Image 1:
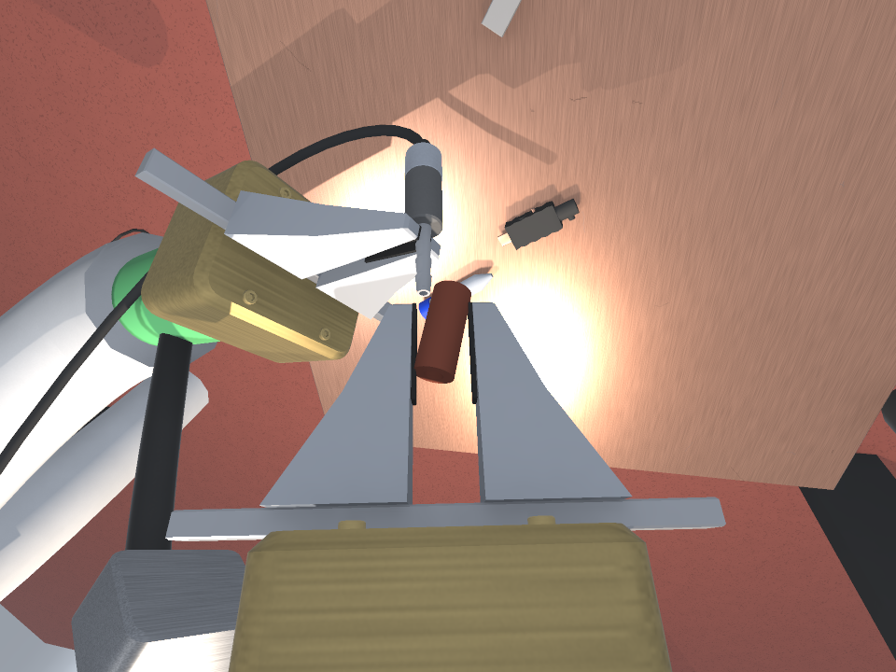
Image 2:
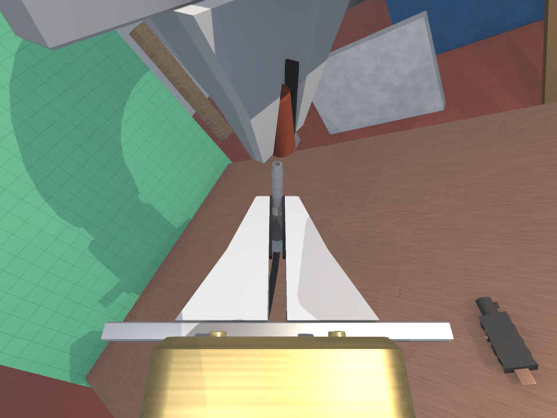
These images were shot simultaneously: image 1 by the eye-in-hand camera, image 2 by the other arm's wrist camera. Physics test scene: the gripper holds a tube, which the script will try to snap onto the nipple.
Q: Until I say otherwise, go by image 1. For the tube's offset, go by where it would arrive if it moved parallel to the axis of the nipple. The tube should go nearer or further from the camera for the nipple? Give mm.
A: Further, 3.1 mm.
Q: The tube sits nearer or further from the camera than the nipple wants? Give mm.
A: Nearer, 3.1 mm.
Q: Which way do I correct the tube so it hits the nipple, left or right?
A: left
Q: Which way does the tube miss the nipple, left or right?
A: right
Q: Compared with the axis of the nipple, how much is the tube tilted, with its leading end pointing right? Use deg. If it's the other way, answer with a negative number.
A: +13
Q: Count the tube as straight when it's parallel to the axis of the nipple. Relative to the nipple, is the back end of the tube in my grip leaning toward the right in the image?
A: No
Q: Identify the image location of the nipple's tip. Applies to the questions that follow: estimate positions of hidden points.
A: [423, 293]
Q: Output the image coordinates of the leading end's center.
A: [452, 290]
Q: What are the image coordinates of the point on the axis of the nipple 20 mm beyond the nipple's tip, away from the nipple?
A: [423, 355]
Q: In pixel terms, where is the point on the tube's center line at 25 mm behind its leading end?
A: [434, 370]
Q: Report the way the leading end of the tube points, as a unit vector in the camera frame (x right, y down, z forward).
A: [0.20, -0.87, 0.45]
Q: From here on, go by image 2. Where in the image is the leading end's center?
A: [282, 147]
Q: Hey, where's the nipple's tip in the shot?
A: [277, 164]
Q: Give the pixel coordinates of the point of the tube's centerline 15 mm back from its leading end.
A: [277, 119]
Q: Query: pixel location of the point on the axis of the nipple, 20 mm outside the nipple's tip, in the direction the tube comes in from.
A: [277, 119]
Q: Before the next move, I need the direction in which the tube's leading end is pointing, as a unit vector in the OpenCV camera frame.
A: [0.12, 0.50, 0.86]
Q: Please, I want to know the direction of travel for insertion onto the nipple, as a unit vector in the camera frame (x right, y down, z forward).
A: [0.00, 0.65, 0.76]
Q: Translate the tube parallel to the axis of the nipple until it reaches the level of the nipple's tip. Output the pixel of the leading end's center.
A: [282, 150]
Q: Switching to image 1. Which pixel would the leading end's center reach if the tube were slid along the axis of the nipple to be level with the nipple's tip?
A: [452, 287]
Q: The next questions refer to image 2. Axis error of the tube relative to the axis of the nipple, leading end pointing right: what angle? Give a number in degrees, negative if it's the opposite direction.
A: +7
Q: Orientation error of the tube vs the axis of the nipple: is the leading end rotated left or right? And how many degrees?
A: Right, 7 degrees
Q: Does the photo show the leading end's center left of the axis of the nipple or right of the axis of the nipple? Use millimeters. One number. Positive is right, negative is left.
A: +2.0
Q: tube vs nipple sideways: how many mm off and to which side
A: 2.0 mm, right
